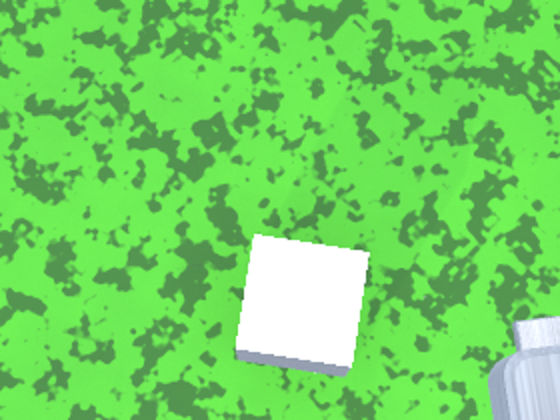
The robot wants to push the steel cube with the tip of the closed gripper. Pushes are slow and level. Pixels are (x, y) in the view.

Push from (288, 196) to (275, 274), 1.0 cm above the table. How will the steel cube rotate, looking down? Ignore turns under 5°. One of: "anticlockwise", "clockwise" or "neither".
anticlockwise
